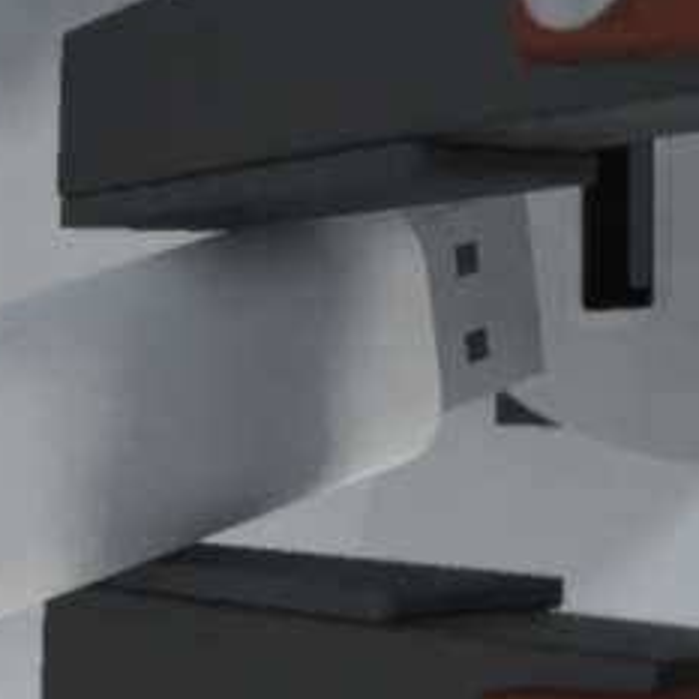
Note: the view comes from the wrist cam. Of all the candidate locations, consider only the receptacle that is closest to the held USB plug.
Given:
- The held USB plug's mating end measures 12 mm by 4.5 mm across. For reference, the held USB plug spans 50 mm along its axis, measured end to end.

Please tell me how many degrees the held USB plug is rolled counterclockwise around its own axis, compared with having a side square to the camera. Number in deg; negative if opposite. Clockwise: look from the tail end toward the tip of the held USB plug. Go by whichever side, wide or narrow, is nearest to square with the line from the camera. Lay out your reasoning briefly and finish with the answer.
Across its tip, its midline runs from (494, 185) to (515, 375)
Square to the camera, that would run from (474, 191) to (535, 372)
So it's rolled about 13° clockwise
=> -13
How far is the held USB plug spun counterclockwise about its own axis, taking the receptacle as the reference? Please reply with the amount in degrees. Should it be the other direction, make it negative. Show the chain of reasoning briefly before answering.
Across its tip, its midline runs from (494, 185) to (515, 375)
Matched to the receptacle, that would run from (494, 185) to (515, 375)
So it's rolled about 0°
=> 0
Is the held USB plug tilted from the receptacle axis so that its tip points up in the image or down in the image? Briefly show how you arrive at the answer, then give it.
Tip at (505, 281)
30 mm back along its center line: (131, 411)
If it were straight, that would be at (120, 338)
The difference has a component of 74.0 px down in the image
At about 17.71 px/mm, that's 74.0 / 17.71 = 4.2 mm
Its tail end leans asin(4.2 / 30) = 8° that way, so its tip points up in the image
=> up
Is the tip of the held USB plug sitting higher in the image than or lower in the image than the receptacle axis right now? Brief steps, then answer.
Tip at (505, 281), receptacle at (617, 212)
Gap along the axis ≈ 9.9 mm
Pushed straight in, it lands at (616, 265)
Its miss has a component of 52.6 px down in the image
Scale that way ≈ 15.81 px/mm
Offset = 52.6 / 15.81 = 3.3 mm
=> lower
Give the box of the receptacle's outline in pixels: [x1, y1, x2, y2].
[580, 106, 655, 312]
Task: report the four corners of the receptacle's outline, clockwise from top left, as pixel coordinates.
(580, 118), (655, 106), (654, 308), (581, 312)
